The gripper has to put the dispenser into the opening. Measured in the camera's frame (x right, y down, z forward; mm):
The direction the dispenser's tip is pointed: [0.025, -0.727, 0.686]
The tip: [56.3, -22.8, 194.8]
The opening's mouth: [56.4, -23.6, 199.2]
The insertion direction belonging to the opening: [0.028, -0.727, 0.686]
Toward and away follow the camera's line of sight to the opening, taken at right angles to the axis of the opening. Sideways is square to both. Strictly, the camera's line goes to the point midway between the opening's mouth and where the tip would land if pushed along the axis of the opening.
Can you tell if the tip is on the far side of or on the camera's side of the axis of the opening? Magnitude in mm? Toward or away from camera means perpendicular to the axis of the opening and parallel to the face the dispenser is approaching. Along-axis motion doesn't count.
Camera's side, 2.4 mm

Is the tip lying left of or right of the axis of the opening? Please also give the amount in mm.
Right, 1.0 mm

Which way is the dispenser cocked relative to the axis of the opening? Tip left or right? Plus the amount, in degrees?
0°
